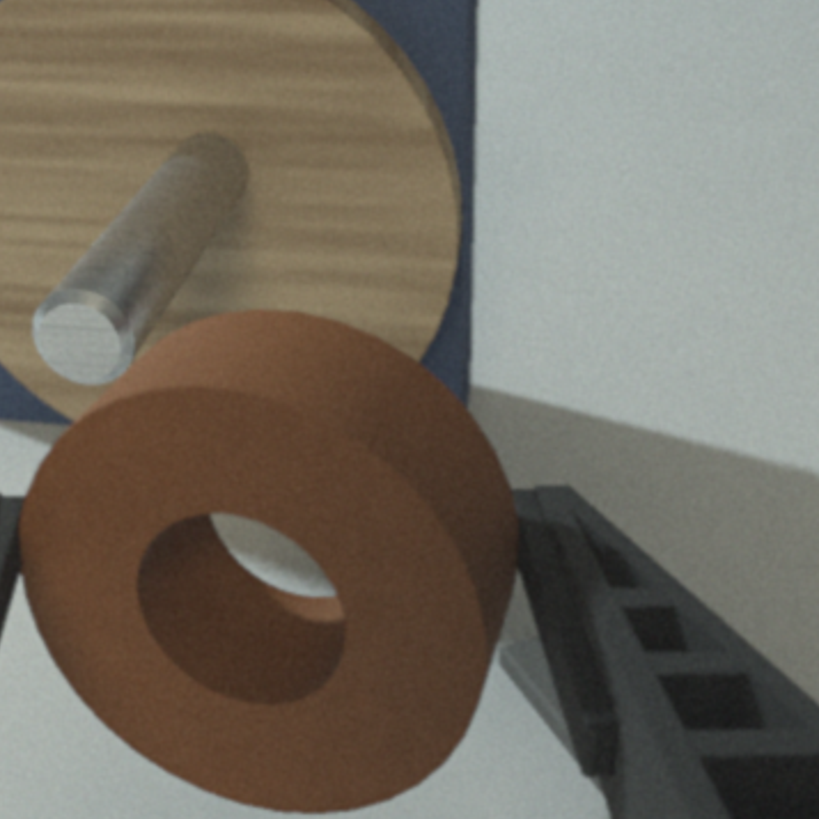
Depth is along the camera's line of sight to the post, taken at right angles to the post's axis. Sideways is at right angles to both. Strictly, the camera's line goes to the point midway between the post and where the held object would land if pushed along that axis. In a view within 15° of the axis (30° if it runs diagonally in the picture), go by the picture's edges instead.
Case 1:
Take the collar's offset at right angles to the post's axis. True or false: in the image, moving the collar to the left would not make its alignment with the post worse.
True
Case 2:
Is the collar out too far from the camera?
No
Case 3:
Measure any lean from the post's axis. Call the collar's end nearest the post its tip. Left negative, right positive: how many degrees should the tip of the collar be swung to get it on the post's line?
-7°
